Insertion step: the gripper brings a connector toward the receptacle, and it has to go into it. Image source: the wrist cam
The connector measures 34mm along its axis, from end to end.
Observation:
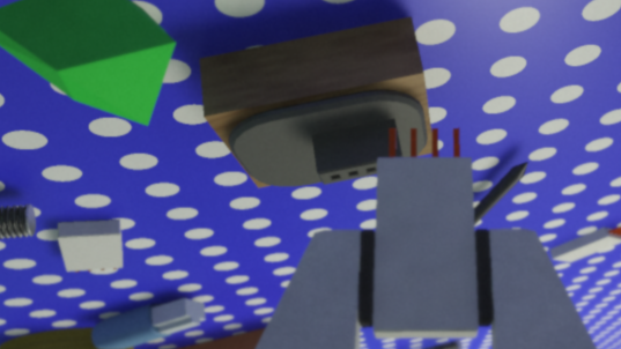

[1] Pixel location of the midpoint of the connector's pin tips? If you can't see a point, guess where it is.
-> (424, 129)
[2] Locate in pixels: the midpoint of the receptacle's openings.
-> (362, 171)
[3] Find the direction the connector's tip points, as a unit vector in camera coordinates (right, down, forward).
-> [-0.01, -0.90, 0.44]
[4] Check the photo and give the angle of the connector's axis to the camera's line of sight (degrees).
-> 60
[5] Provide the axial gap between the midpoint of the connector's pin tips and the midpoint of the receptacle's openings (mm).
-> 4
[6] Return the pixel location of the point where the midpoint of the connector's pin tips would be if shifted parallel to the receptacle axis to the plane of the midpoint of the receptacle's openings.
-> (420, 110)
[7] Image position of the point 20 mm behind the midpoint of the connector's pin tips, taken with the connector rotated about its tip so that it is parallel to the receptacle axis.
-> (448, 243)
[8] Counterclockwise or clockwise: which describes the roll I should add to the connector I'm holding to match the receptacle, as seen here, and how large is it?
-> Counterclockwise, 4°.
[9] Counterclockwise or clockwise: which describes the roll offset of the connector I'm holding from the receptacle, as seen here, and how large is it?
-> Clockwise, 4°.
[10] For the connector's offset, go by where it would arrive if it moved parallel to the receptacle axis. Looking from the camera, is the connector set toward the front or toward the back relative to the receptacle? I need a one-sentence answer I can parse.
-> It is set toward the front.
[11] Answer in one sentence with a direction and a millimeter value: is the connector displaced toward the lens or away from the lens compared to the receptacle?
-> It is displaced 20 mm toward the lens.
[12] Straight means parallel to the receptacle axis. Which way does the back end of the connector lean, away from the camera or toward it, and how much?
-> Toward the camera, 3 degrees.
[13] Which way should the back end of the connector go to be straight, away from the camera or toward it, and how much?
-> Away from the camera, 3 degrees.
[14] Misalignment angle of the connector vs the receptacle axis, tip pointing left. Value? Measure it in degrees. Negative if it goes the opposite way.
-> -10
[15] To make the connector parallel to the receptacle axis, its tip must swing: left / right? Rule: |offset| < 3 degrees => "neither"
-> left
